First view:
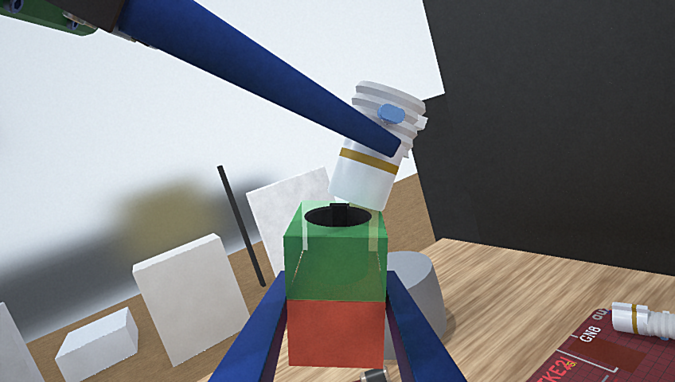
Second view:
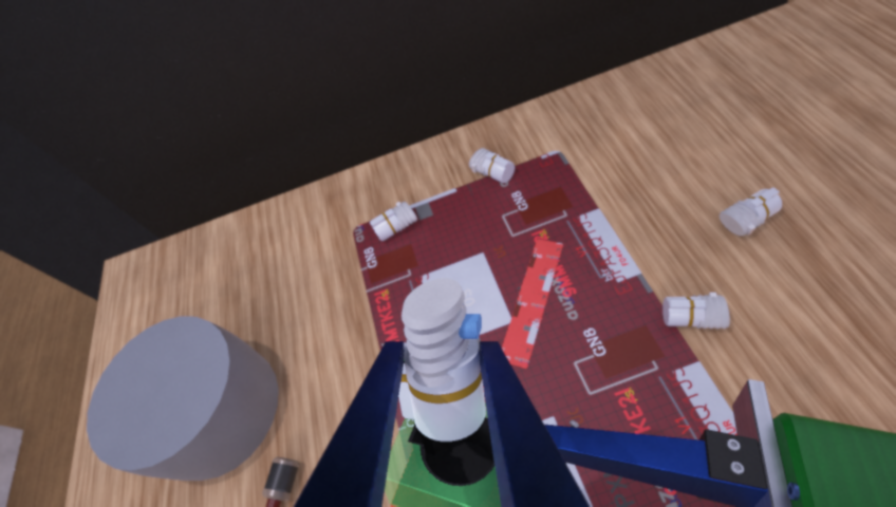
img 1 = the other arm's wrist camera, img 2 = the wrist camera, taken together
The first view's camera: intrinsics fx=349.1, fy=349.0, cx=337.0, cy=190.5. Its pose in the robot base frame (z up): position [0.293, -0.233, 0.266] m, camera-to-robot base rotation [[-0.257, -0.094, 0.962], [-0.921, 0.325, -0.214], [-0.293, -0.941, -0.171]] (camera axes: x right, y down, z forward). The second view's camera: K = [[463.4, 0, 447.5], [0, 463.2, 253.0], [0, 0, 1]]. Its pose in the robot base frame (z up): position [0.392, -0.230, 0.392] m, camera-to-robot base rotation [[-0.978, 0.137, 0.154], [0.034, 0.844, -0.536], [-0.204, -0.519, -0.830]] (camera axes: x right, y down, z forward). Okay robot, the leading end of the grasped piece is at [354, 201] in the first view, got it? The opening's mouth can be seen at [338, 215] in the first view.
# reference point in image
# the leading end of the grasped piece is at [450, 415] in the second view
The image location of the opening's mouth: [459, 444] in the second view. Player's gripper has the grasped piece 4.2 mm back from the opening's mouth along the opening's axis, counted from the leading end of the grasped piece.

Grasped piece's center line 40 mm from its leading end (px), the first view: [389, 103]
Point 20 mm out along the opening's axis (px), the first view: [337, 163]
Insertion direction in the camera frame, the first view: [0.00, 0.97, 0.25]
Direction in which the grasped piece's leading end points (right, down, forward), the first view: [-0.33, 0.94, 0.07]
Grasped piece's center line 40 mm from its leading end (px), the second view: [434, 308]
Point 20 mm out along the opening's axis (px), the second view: [457, 413]
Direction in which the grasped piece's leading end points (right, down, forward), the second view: [0.12, 0.93, 0.36]
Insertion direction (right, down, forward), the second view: [0.06, 0.73, 0.68]
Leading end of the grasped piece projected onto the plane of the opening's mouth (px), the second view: [451, 422]
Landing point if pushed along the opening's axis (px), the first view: [354, 211]

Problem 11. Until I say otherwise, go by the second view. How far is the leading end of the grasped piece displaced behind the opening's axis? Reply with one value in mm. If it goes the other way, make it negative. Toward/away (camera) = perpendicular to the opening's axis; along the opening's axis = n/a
+7.9

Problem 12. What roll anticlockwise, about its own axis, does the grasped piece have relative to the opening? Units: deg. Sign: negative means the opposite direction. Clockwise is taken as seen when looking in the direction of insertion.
+6

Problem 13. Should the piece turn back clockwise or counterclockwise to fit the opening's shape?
clockwise

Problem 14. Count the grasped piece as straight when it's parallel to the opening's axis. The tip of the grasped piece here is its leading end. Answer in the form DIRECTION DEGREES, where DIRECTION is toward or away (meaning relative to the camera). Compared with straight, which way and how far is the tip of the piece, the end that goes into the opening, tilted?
toward 21

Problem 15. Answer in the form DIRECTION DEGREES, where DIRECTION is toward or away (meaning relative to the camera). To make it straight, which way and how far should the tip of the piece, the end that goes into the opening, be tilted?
away 21

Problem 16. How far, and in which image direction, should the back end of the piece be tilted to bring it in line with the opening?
2° to the right

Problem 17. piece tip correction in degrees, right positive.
-2
